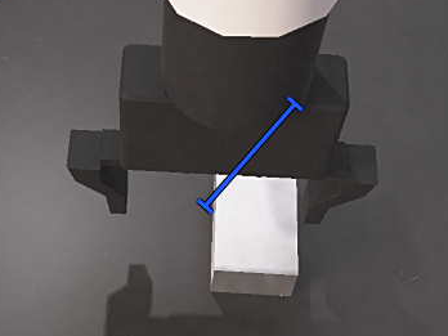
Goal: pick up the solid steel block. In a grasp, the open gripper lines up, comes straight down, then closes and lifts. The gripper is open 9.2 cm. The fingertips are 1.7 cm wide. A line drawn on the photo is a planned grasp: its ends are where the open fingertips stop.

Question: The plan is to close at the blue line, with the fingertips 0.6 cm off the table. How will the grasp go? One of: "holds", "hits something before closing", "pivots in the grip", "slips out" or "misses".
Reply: hits something before closing
